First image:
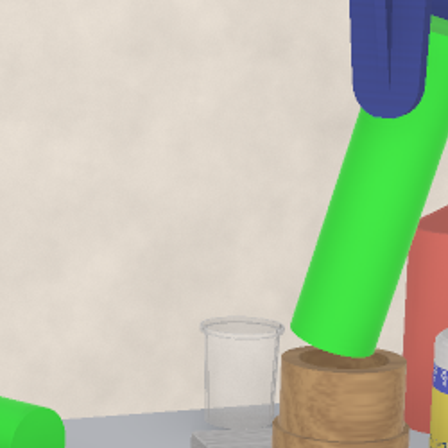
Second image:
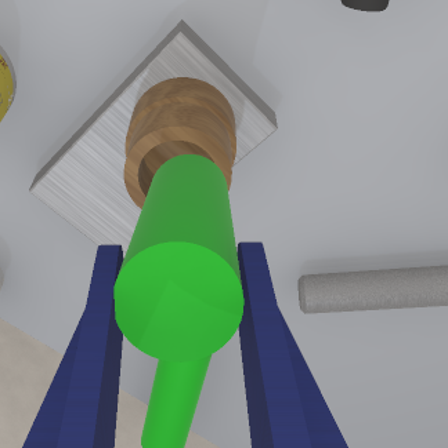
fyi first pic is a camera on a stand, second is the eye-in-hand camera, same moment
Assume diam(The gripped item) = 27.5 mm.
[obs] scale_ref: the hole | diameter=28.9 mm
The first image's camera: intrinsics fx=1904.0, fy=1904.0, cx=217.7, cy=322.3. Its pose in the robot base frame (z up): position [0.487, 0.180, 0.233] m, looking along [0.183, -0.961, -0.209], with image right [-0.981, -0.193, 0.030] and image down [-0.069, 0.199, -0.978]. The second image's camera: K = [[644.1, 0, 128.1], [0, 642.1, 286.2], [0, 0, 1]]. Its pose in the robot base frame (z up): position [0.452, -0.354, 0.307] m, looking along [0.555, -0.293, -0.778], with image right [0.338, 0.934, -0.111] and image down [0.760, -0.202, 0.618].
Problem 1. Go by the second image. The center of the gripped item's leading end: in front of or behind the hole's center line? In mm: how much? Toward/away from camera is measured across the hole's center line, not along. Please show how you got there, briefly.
The second image: tip at x=188, y=192, hole at x=177, y=177
The first image: tip at x=332, y=337, hole at x=344, y=358
Let g be the gap along the axis, d the offset away from the second image's camera, and s the offset to the right in the second image
s ≈ 4.6 mm
In the second image it looks 5.1 mm out along the axis: 0.48 g + 0.88 d - 0.02 s = 5.1
In the first image it looks 6.3 mm out along the axis: 0.97 g + 0.11 d - 0.2 s = 6.3
Solving: g = 7.2 mm, d = 2.0 mm
Answer: 2.0 mm behind

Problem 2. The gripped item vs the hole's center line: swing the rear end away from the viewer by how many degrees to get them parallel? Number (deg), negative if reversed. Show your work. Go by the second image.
If it were straight, the gripped item would be seen about 30° from end-on
It's seen about 13° from end-on
Its rear end leans 30 - 13 = 17° toward the viewer, so its tip points away from the viewer
Answer: +17
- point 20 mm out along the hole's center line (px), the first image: x=346, y=295
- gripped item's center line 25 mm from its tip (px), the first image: x=356, y=264
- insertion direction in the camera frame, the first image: [-0.03, 0.98, 0.21]
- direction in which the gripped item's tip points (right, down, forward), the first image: [-0.28, 0.90, 0.34]
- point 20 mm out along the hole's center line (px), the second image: x=174, y=205
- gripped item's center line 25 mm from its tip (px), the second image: x=186, y=210
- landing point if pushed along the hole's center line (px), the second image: x=189, y=182
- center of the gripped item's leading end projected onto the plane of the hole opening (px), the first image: x=331, y=360
